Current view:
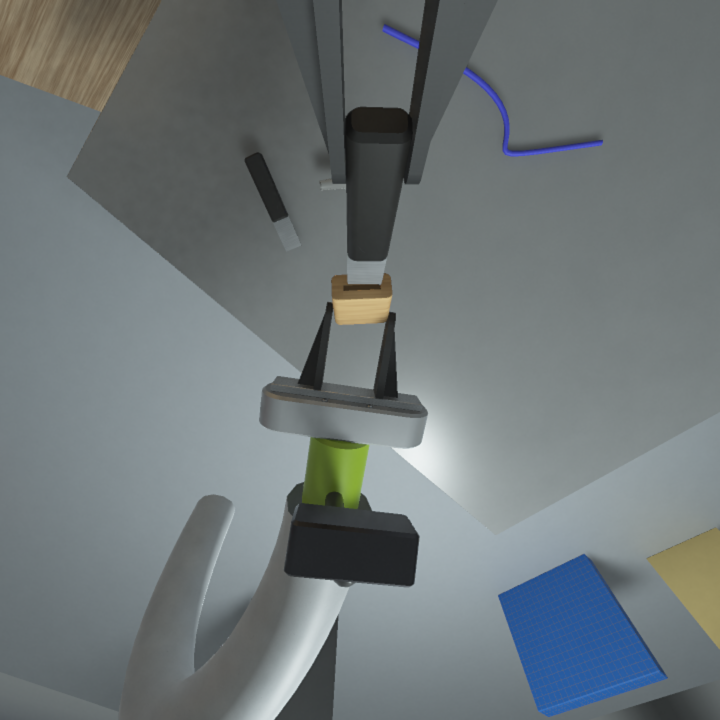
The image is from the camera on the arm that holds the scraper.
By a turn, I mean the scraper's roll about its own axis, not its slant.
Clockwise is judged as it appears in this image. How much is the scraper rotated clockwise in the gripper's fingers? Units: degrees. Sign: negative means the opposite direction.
0
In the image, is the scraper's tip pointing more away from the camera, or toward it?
Away
